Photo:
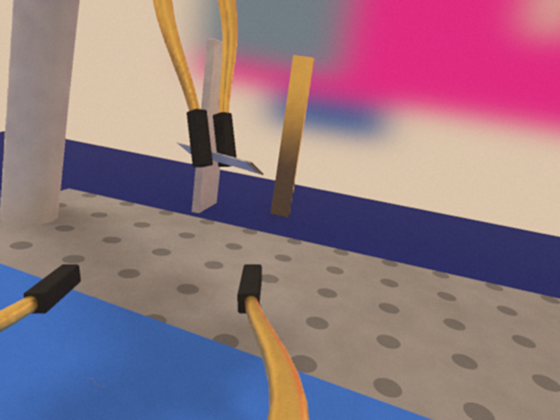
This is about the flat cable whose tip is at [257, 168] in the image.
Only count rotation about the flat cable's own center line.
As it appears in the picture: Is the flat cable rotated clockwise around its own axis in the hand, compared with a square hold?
Yes

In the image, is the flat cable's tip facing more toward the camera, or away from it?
Toward

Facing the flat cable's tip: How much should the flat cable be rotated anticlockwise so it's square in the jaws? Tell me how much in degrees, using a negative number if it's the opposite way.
31.2
